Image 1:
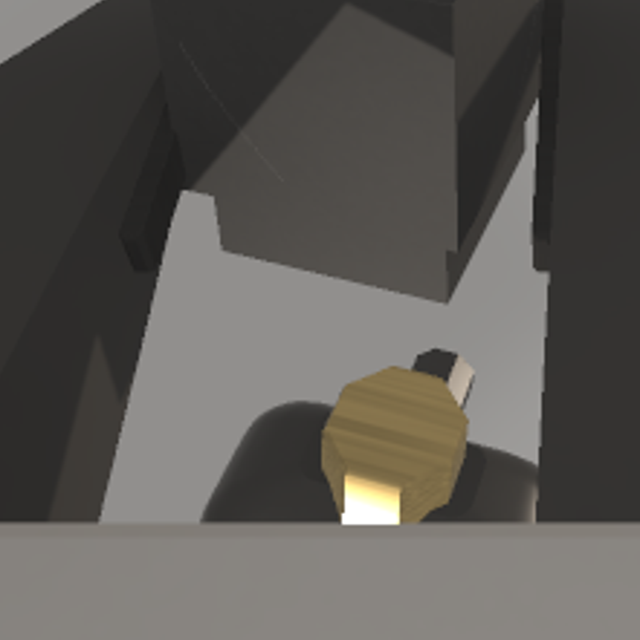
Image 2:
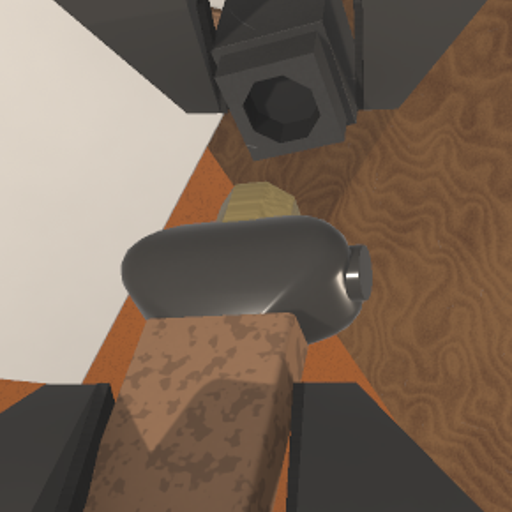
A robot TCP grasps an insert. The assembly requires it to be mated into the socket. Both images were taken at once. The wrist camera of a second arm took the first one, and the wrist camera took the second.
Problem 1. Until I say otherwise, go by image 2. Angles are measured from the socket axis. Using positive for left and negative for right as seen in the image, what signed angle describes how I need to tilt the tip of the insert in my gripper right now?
4°

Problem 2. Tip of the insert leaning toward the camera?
Yes
